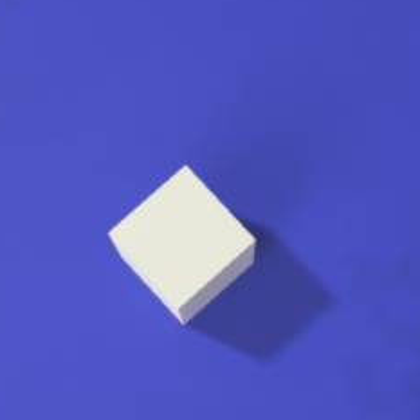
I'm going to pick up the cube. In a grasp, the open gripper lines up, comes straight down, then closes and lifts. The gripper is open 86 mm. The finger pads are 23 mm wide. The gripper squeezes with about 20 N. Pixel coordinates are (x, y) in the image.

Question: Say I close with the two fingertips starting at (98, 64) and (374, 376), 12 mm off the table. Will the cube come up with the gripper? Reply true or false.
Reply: true
